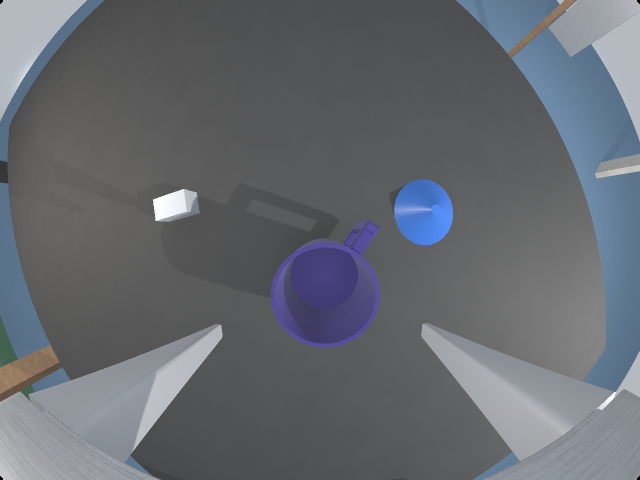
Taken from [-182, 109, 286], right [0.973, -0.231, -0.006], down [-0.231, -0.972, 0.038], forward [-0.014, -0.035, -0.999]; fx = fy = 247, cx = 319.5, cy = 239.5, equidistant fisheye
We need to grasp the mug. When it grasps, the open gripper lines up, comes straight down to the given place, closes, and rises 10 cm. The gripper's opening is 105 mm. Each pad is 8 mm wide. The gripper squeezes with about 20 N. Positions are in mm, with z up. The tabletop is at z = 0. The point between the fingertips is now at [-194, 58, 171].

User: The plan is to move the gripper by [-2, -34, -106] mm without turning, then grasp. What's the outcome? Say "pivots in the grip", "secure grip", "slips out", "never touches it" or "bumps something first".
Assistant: slips out

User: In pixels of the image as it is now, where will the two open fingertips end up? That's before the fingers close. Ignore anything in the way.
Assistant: [272, 321] and [382, 320]

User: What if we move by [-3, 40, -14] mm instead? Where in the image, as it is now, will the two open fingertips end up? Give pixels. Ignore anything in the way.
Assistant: [206, 255] and [396, 254]

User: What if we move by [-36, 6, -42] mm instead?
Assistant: [197, 307] and [345, 312]

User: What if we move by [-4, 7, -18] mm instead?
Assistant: [223, 310] and [402, 310]

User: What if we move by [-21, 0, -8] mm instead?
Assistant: [196, 329] and [380, 334]

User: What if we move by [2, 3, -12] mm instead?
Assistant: [230, 318] and [416, 317]

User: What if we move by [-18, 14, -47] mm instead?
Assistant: [218, 291] and [368, 293]

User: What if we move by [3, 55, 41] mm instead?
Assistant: [149, 226] and [450, 223]
